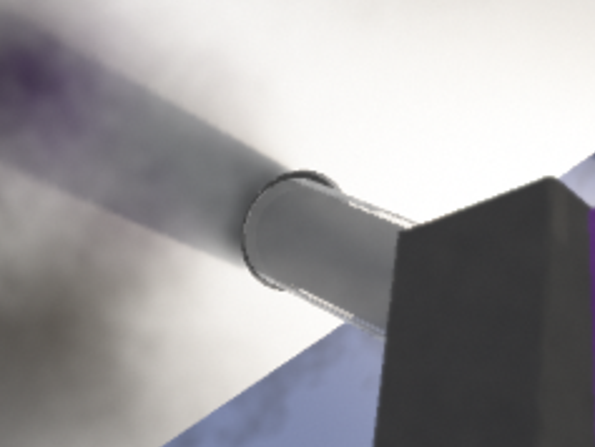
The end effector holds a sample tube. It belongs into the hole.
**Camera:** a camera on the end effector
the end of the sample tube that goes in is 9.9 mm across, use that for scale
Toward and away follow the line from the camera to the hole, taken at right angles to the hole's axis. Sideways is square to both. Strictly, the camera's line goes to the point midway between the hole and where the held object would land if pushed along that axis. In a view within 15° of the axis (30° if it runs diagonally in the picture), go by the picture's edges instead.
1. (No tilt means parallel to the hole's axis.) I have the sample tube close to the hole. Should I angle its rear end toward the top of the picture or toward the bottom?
Bottom

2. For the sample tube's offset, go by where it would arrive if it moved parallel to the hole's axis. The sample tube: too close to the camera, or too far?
Too close

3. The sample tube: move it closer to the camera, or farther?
Farther
